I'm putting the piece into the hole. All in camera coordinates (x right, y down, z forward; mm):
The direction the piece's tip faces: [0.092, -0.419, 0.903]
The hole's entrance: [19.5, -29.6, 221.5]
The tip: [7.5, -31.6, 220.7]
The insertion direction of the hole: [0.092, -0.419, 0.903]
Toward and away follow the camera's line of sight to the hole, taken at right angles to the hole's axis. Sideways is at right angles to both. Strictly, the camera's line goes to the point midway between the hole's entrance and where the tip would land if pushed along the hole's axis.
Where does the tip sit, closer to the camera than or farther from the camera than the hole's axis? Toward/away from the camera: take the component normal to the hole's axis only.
closer
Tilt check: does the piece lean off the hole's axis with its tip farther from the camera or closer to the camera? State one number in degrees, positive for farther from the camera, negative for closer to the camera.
0
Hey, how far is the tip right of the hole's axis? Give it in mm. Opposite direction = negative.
-12.2
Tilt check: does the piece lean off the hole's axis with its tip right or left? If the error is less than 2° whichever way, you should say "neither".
neither
